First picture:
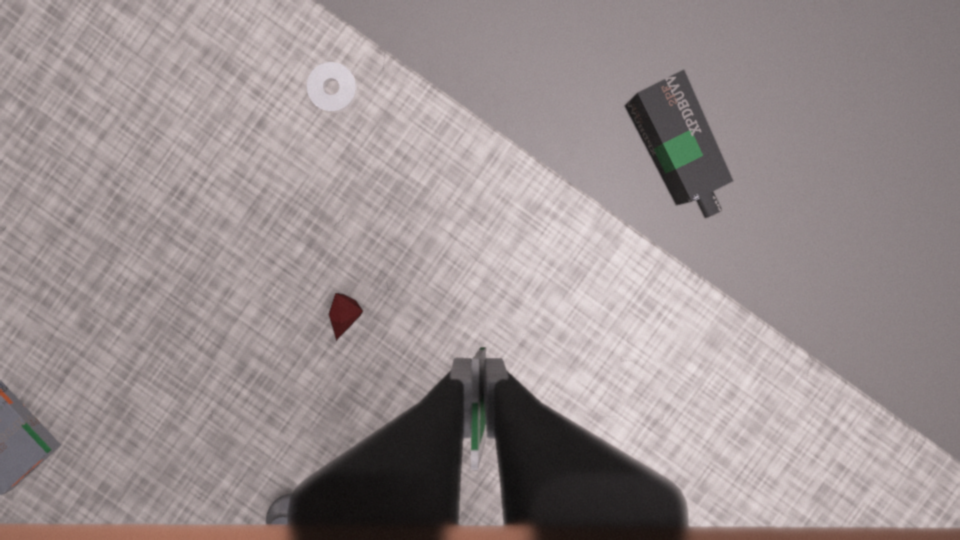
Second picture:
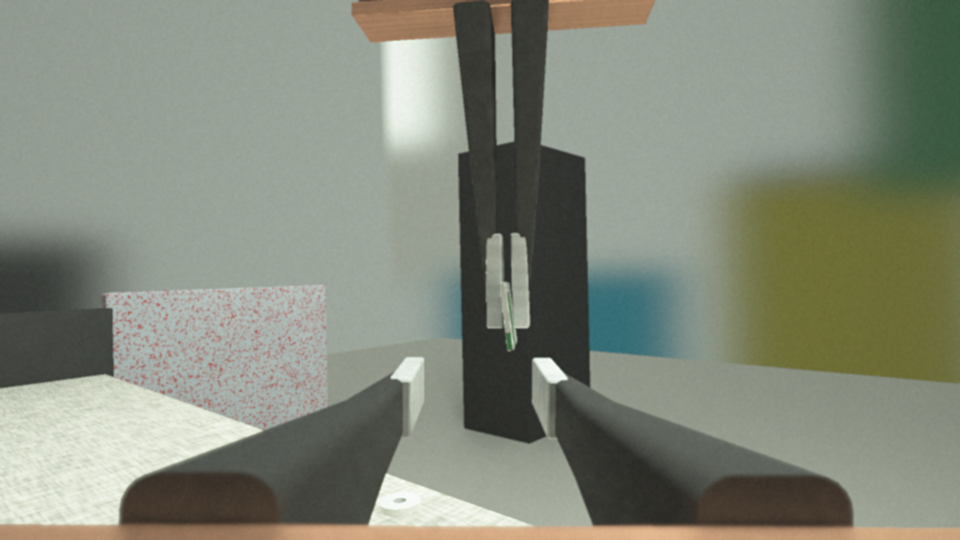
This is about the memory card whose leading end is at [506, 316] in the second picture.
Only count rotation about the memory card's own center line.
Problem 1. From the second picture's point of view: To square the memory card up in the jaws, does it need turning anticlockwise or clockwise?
Clockwise

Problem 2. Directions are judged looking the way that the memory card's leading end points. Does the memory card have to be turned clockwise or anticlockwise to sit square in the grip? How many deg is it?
Anticlockwise, 6°

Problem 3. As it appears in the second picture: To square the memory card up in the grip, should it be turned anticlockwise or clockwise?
Clockwise
